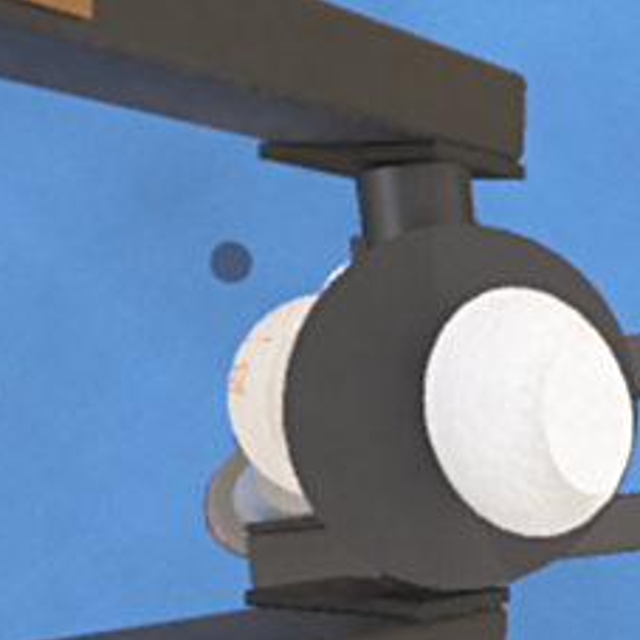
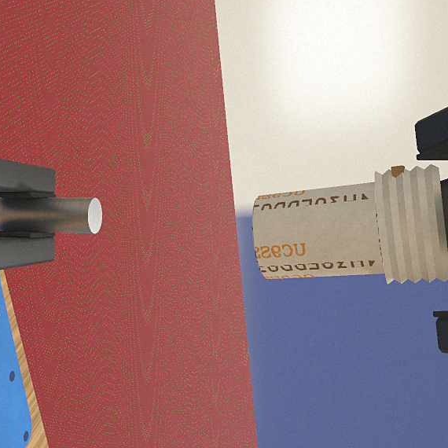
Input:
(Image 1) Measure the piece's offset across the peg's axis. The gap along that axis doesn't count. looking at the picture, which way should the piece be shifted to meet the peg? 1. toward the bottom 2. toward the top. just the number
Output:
1
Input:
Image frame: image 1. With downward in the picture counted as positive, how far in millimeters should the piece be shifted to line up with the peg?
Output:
+4.2 mm
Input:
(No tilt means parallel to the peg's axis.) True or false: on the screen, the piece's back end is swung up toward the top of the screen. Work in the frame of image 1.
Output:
False
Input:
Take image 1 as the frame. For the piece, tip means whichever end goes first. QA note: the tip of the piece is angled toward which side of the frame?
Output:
Left
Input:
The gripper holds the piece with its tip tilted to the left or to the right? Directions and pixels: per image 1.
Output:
The tip is tilted to the left.
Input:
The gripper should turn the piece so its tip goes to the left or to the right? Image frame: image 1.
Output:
So the tip goes to the right.
